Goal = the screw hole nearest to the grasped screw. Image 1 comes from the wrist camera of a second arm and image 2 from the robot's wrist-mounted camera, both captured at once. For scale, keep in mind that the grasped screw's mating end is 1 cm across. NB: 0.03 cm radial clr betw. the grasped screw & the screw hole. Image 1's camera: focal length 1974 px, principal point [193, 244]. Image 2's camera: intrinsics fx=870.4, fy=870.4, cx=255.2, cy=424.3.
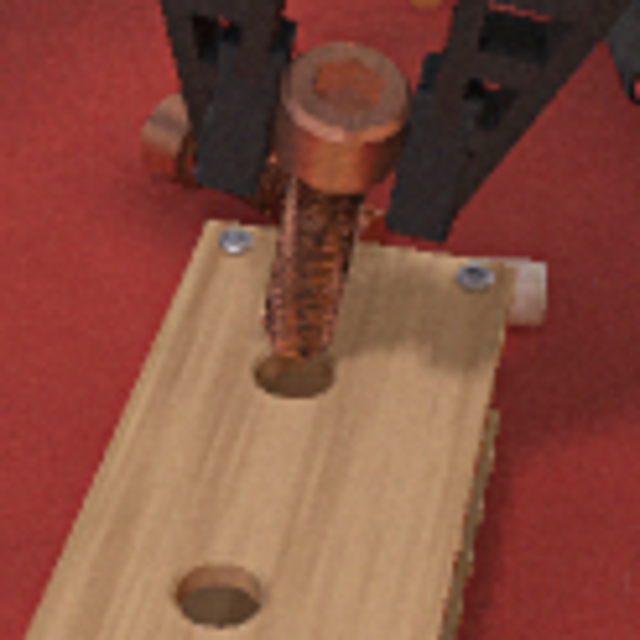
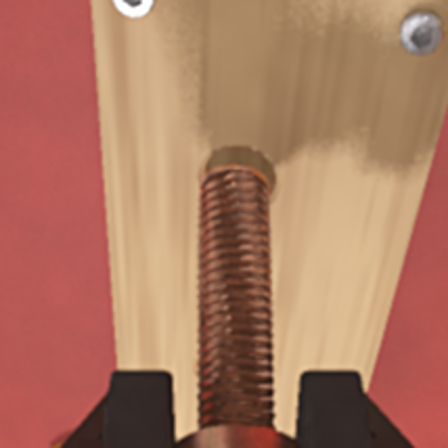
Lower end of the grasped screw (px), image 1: [297, 330]
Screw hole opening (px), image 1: [294, 370]
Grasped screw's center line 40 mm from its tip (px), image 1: [337, 136]
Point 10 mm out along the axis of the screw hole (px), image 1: [296, 311]
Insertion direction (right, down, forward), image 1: [0.00, 0.81, 0.59]
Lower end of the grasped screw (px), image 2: [233, 185]
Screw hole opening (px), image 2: [239, 180]
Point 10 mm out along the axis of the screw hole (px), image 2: [230, 225]
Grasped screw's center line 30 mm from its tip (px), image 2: [236, 381]
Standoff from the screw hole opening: 4.7 mm
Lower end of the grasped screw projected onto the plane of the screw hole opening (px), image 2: [238, 165]
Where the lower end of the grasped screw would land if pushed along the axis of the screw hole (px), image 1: [296, 358]
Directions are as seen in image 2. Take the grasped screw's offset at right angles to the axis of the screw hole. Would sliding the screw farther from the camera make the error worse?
No
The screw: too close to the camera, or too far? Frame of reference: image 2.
Too close
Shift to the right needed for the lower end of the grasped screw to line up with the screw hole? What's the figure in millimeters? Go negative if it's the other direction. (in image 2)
0.6
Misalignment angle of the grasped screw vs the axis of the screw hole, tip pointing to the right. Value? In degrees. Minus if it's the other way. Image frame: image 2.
-10
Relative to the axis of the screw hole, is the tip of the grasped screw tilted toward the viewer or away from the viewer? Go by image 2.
Toward
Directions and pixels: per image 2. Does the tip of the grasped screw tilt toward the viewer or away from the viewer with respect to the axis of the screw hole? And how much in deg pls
Toward, 14 degrees
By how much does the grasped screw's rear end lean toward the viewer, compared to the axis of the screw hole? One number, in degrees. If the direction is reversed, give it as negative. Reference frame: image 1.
16
